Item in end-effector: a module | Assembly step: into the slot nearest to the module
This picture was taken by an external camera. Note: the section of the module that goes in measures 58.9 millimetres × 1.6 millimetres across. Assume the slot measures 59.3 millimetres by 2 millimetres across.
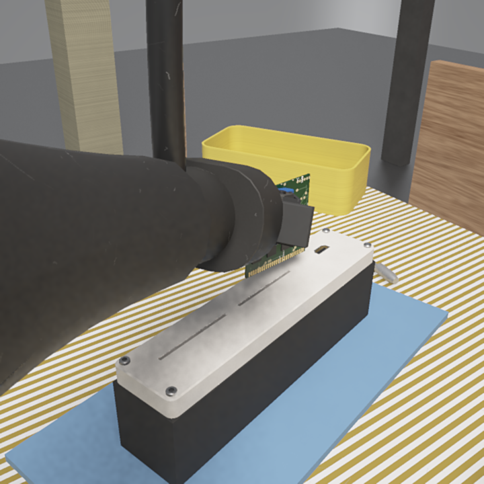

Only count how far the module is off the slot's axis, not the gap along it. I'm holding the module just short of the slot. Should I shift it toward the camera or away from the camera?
I should shift it toward the camera.
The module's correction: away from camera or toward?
Toward the camera.
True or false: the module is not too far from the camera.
False
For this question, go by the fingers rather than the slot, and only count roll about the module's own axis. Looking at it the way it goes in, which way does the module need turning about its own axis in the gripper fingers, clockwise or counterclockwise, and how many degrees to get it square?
25.1° counterclockwise
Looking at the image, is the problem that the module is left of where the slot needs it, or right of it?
It's right of it.
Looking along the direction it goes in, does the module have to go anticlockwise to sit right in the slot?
Yes
